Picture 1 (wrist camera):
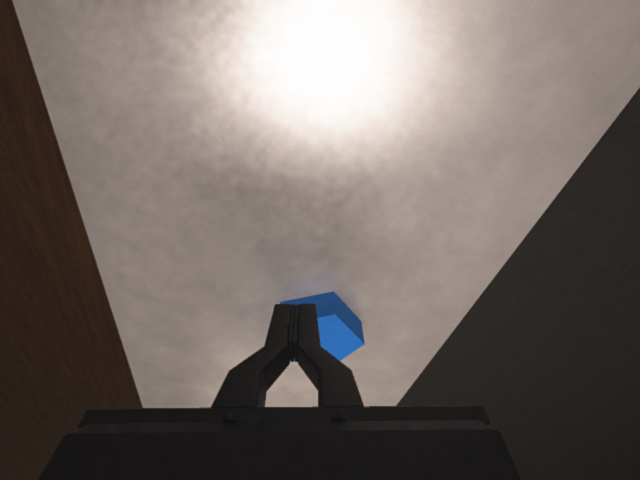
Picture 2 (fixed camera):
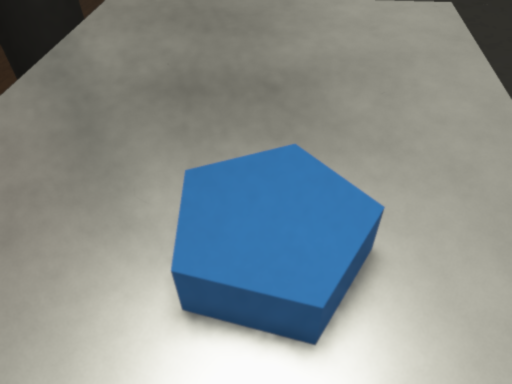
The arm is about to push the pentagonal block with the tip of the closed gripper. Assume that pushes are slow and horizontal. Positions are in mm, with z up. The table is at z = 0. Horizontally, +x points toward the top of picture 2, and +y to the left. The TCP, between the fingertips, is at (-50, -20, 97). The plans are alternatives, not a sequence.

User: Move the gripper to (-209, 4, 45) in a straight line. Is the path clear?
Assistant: Yes.

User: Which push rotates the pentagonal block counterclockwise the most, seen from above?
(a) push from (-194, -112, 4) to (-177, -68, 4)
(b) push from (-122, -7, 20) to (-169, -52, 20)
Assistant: (a)

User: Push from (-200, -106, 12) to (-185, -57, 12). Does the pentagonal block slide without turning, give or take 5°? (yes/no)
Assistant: yes

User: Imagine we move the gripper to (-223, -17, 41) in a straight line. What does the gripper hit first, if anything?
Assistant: Nothing

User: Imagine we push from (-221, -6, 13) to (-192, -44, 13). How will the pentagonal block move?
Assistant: It slides, and turns counterclockwise by about 20° (seen from above).

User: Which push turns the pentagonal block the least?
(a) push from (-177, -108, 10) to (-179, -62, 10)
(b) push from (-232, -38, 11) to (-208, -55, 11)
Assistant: (a)

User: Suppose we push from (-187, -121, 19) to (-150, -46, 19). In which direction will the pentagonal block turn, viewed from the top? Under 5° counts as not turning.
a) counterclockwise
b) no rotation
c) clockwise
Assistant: a

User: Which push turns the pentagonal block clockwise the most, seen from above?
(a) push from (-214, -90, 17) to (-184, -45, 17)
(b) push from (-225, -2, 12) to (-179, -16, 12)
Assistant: (b)

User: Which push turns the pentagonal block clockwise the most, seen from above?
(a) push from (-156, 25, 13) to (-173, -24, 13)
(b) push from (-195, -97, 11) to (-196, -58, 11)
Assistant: (b)

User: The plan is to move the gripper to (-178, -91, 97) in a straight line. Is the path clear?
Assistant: Yes.
